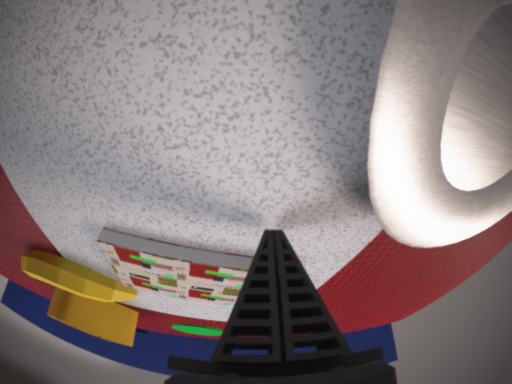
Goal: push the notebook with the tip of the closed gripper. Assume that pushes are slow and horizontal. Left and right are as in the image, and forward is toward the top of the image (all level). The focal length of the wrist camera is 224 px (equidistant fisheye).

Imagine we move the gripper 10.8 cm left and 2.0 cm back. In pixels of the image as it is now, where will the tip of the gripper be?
[112, 245]

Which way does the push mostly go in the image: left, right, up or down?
left

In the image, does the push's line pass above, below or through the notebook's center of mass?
Above it

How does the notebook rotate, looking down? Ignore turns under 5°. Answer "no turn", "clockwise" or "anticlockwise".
anticlockwise

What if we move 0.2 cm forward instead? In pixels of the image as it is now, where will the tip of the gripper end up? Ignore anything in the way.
[273, 232]

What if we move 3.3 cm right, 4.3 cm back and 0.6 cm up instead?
[316, 275]
